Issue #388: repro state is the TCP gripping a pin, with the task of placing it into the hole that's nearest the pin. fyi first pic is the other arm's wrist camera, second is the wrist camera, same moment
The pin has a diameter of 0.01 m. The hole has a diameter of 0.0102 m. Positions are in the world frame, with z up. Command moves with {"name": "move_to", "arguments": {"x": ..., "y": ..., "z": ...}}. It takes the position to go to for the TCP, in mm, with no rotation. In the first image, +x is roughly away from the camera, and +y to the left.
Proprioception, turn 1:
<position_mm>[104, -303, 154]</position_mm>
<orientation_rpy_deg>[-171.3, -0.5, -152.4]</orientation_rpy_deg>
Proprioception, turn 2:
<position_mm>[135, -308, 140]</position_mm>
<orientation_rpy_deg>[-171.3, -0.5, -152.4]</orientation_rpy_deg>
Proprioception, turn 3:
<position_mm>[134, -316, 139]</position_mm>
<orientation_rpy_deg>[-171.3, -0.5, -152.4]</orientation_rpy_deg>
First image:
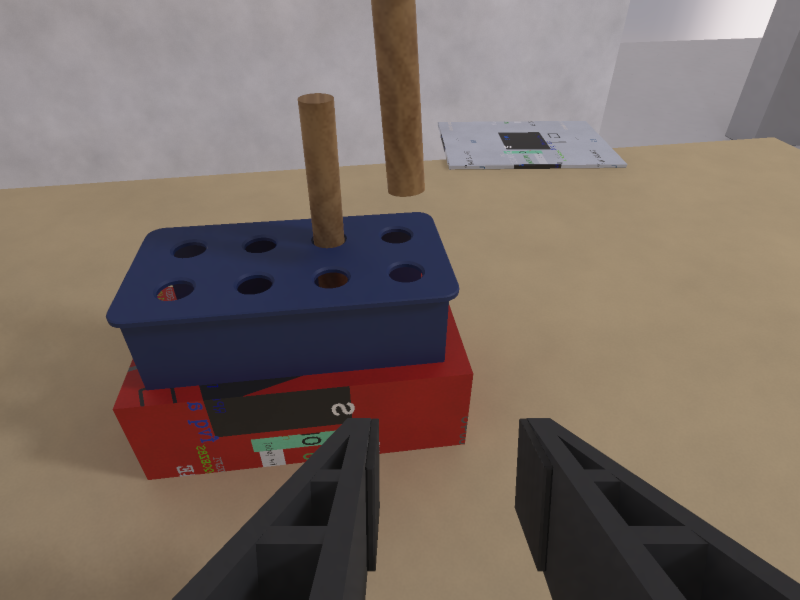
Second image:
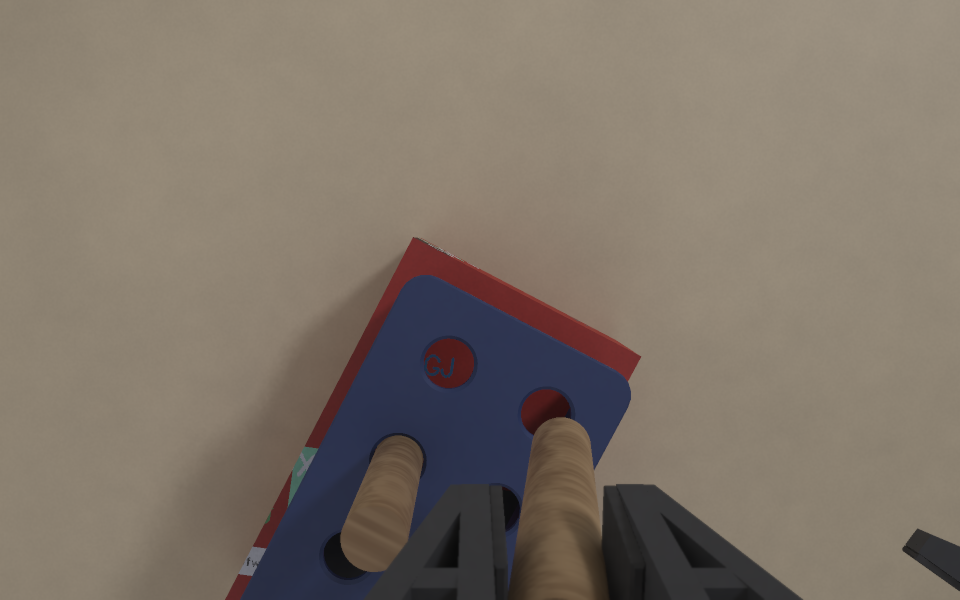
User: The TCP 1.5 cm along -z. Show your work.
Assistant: Now at [134, -316, 139]
Move by [0, 0, -15]
x: 134 + 0 = 134
y: -316 + 0 = -316
z: 139 - 15 = 124
So: {"name": "move_to", "arguments": {"x": 134, "y": -316, "z": 124}}
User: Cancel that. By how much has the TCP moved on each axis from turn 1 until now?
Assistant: [30, -13, -15]
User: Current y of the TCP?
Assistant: -316 mm
